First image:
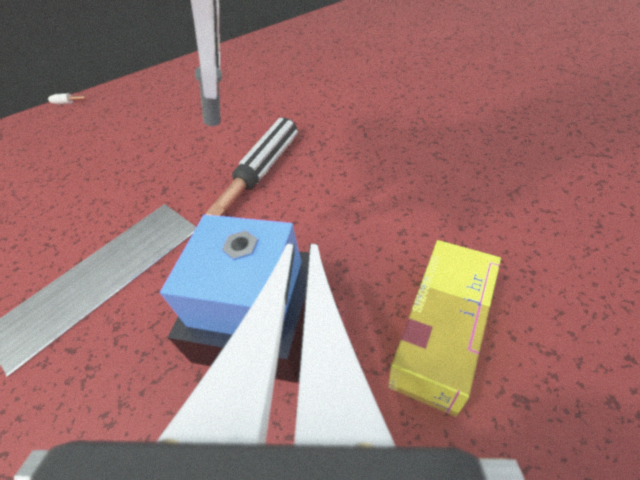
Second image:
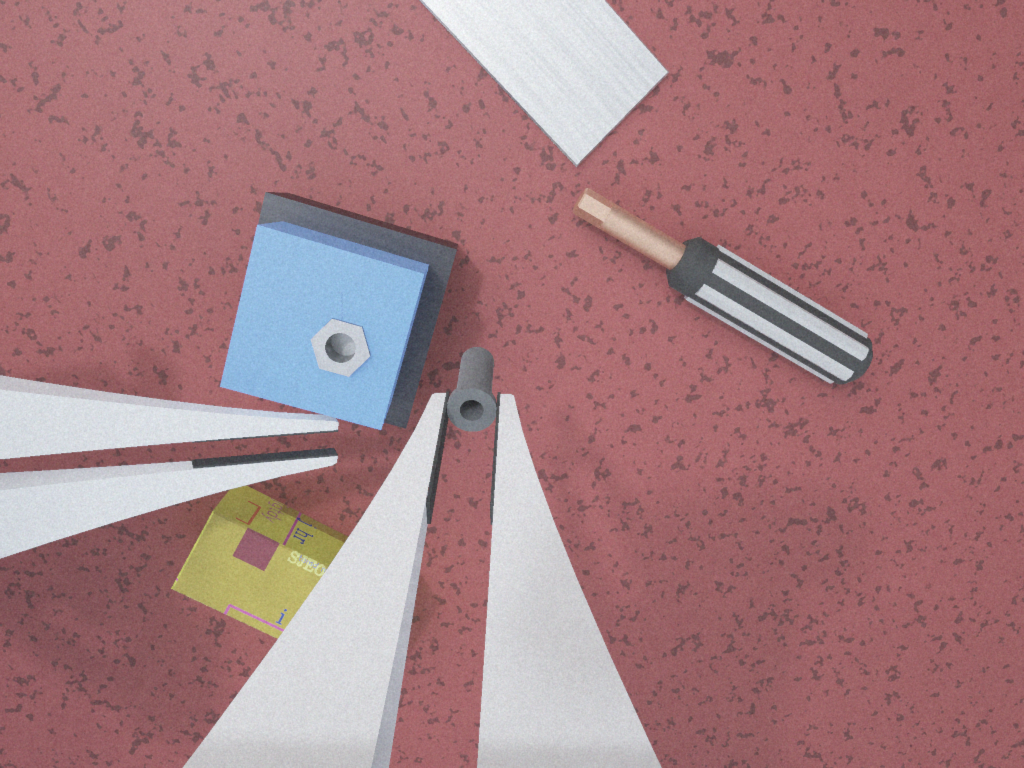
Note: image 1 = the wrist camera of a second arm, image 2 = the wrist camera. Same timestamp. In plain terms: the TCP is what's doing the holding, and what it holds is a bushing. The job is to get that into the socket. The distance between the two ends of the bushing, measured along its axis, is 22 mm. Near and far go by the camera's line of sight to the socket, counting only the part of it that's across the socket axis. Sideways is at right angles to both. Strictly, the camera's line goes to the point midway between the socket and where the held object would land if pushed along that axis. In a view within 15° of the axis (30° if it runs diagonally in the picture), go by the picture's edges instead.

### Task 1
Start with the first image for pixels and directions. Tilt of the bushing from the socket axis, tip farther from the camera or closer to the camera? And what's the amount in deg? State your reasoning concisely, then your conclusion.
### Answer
Tip at (212, 120)
10 mm back along its center line: (210, 99)
If it were straight, that would be at (204, 99)
The difference has a component of 1.8 px closer to the camera
At about 1.21 px/mm, that's 1.8 / 1.21 = 1.5 mm
Its back end leans asin(1.5 / 10) = 9° that way, so its tip points farther from the camera
Final answer: farther, 9°

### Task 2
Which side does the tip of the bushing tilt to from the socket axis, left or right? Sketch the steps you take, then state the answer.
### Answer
Tip at (212, 120)
10 mm back along its center line: (210, 99)
If it were straight, that would be at (204, 99)
The difference has a component of 5.6 px right
At about 2.52 px/mm, that's 5.6 / 2.52 = 2.2 mm
Its back end leans asin(2.2 / 10) = 13° that way, so its tip points left
Final answer: left

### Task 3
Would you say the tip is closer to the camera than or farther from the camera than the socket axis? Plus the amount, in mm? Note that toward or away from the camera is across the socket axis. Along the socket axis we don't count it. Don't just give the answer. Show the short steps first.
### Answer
The first image: tip at (212, 120), socket at (239, 243)
The second image: tip at (477, 361), socket at (340, 348)
Let g be the gap along the axis, d the offset away from the first image's camera, and s the offset to the right in the first image
s ≈ 7.8 mm
In the first image it looks 52.6 mm out along the axis: 0.68 g + 0.73 d - 0.02 s = 52.6
In the second image it looks -16.5 mm out along the axis: 0.24 g - 0.83 d + 0.5 s = -16.5
Solving: g = 39.1 mm, d = 35.9 mm
Final answer: farther, 35.9 mm
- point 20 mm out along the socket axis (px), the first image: (226, 212)
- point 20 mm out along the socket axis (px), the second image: (327, 363)
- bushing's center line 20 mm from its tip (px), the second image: (472, 406)
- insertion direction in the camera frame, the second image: [-0.06, -0.23, 0.97]
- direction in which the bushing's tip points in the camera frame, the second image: [0.02, -0.47, 0.88]
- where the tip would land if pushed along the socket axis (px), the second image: (475, 332)
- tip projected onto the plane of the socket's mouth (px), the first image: (236, 189)
